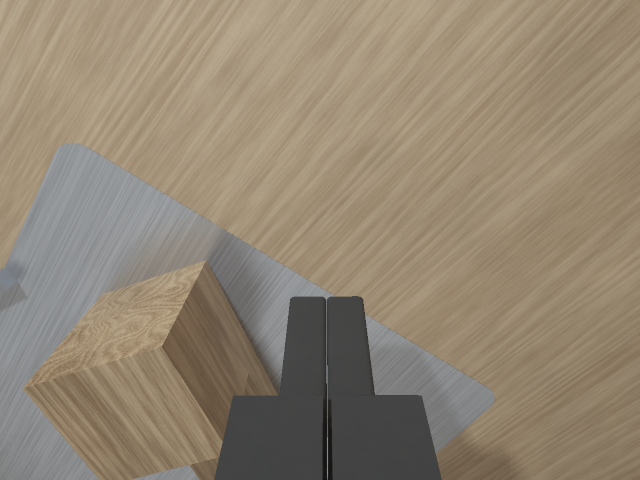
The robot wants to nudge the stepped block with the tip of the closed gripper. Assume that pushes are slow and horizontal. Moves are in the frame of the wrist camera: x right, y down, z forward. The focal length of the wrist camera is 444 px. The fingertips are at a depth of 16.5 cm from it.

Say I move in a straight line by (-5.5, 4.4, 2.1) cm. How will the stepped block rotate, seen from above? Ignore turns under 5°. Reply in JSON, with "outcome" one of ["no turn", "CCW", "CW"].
{"outcome": "no turn"}

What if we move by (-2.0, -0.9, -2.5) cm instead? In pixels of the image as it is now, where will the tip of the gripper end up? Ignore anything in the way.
(265, 296)

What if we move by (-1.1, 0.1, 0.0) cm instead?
(296, 315)
